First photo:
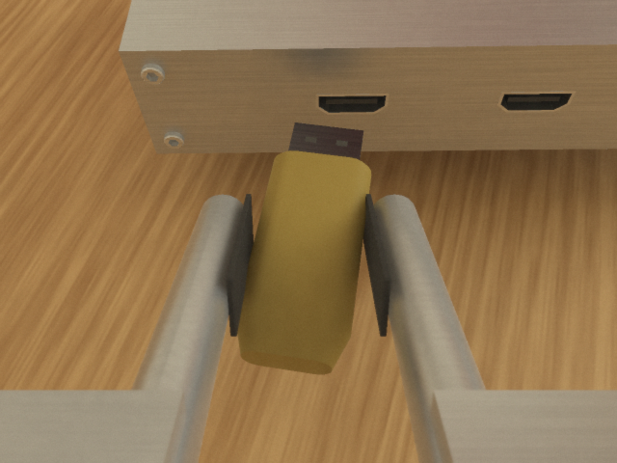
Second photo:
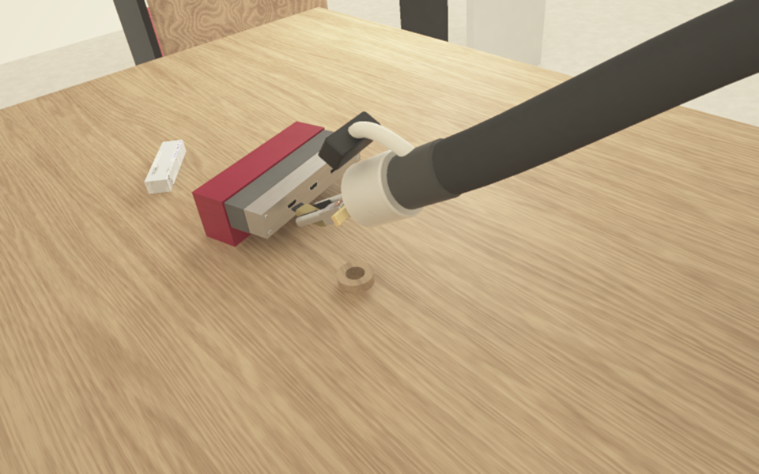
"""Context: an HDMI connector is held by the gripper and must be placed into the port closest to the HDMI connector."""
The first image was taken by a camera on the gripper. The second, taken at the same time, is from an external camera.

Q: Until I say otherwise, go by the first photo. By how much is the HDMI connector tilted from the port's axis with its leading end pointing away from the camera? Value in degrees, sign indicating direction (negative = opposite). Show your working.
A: Leading end at (329, 133)
30 mm back along its center line: (305, 259)
If it were straight, that would be at (332, 261)
The difference has a component of 1.4 px toward the camera
At about 2.79 px/mm, that's 1.4 / 2.79 = 0.5 mm
Its tail end leans asin(0.5 / 30) = 1° that way, so its leading end points away from the camera
Final answer: 1
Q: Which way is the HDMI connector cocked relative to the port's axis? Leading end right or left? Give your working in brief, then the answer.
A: Leading end at (329, 133)
30 mm back along its center line: (305, 259)
If it were straight, that would be at (332, 261)
The difference has a component of 26.6 px left
At about 5.66 px/mm, that's 26.6 / 5.66 = 4.7 mm
Its tail end leans asin(4.7 / 30) = 9° that way, so its leading end points right
Final answer: right
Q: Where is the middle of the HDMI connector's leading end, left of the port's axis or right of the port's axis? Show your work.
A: Leading end at (329, 133), port at (351, 104)
Gap along the axis ≈ 10.7 mm
Pushed straight in, it lands at (328, 95)
Its miss has a component of 23.4 px left
Scale that way ≈ 4.63 px/mm
Offset = 23.4 / 4.63 = 5.1 mm
Final answer: left
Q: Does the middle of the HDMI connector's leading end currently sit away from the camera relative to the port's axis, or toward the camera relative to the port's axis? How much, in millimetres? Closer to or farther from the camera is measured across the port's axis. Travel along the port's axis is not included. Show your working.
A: The first photo: leading end at (329, 133), port at (351, 104)
The second photo: leading end at (296, 206), port at (291, 204)
Let g be the gap along the axis, d the offset away from the first photo's camera, and s the offset to the right in the first photo
s ≈ -5.1 mm
In the first photo it looks 5.4 mm out along the axis: 0.71 g + 0.7 d + 0.02 s = 5.4
In the second photo it looks 1.6 mm across the axis (down is positive): 0.7 d - 0.72 s = 1.6
Solving: g = 10.7 mm, d = -3.0 mm
Final answer: 3.0 mm toward
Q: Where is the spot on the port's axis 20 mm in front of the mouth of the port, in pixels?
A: (355, 177)
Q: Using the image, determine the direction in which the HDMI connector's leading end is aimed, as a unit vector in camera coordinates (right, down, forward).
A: [0.16, -0.83, 0.53]
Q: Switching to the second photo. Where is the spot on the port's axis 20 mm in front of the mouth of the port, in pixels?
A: (306, 208)
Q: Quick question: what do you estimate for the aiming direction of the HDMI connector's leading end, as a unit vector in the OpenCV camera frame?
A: [-0.75, -0.34, 0.56]
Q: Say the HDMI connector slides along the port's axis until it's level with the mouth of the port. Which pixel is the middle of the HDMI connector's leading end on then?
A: (288, 204)
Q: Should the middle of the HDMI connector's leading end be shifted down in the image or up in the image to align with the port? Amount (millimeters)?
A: 1.6 mm up
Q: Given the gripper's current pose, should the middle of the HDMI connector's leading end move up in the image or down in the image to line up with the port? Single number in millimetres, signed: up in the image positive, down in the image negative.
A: 1.6
